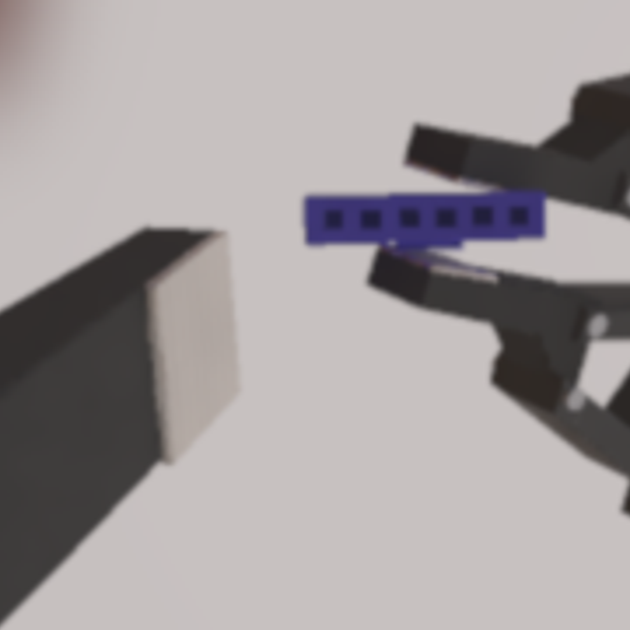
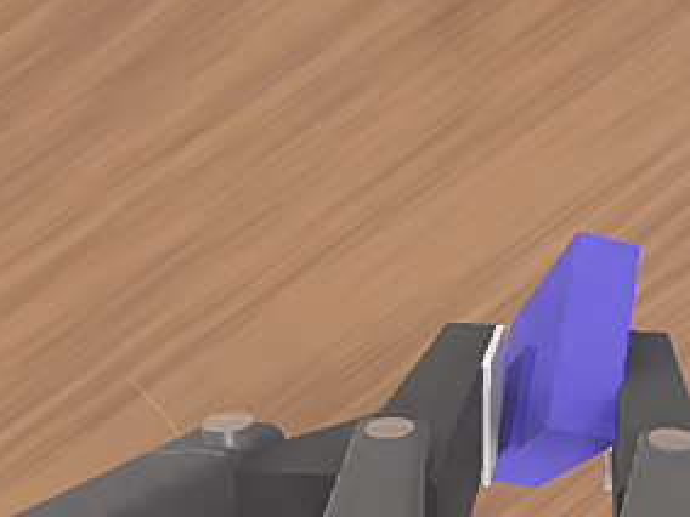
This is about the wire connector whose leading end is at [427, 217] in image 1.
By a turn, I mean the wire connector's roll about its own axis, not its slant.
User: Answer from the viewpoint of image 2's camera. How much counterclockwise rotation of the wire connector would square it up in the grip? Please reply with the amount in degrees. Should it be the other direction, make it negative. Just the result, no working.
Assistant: 17

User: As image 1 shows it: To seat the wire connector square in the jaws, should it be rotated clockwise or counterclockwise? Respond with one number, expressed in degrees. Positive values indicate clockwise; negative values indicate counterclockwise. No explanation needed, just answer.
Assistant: 17

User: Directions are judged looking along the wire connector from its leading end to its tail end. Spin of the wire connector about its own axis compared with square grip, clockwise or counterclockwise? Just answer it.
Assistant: counterclockwise
